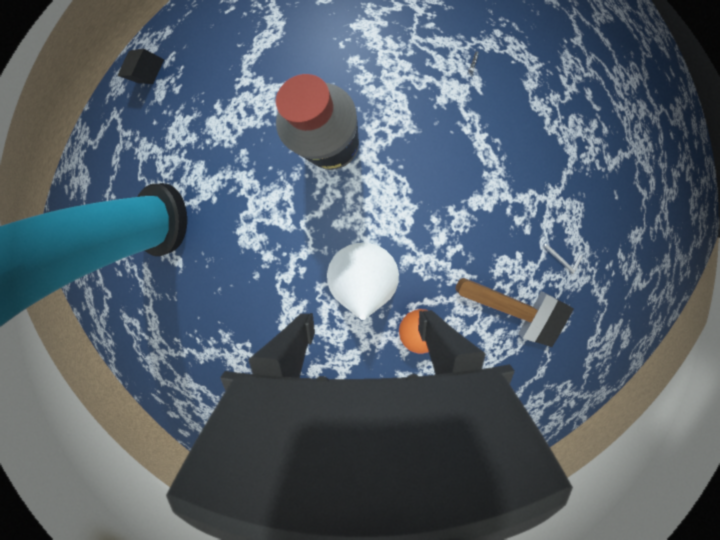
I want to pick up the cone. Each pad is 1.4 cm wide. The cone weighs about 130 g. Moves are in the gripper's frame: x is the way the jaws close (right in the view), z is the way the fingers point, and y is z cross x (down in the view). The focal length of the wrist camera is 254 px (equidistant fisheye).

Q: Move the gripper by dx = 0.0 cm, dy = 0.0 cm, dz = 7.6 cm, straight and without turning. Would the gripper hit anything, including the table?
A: No
